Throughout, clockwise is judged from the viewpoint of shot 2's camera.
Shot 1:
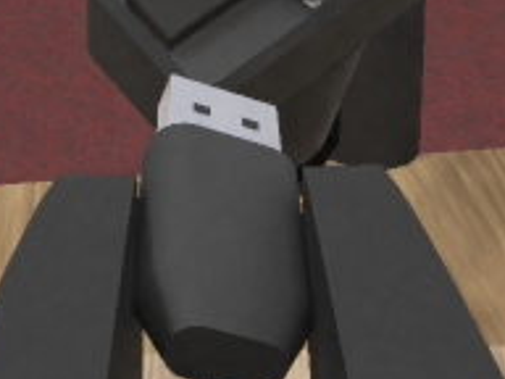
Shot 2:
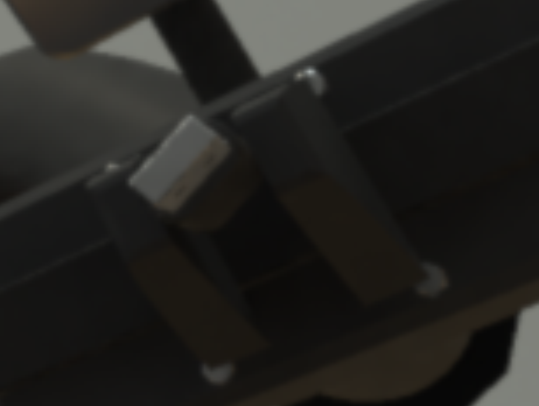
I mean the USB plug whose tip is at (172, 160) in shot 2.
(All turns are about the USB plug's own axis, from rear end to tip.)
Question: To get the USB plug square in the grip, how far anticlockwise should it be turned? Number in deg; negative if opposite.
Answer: -22
